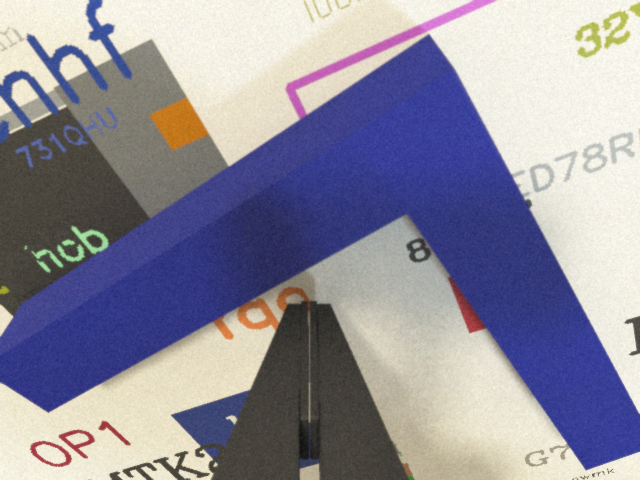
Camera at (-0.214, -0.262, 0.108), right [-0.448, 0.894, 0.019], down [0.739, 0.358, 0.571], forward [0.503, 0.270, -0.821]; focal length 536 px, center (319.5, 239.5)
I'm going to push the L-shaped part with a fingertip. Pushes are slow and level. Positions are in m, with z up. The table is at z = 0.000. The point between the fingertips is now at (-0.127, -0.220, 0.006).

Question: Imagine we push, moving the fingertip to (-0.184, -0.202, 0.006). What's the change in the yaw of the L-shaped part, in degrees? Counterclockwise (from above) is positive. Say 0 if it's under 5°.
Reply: 0
